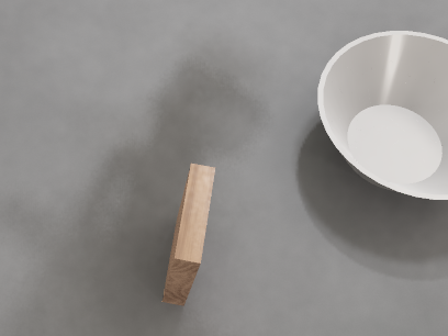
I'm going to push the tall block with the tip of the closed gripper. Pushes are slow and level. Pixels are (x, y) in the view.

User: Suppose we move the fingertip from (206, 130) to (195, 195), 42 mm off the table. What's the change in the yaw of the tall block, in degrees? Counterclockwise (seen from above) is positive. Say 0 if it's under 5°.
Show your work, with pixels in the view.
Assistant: In the view, it goes mostly down.
The center of mass is at (187, 238). Projected to the push's height, it's at (189, 232).
The push's line passes through the center of mass.
Pushing down, through the center of mass, slides it with almost no turn.
Answer: 0
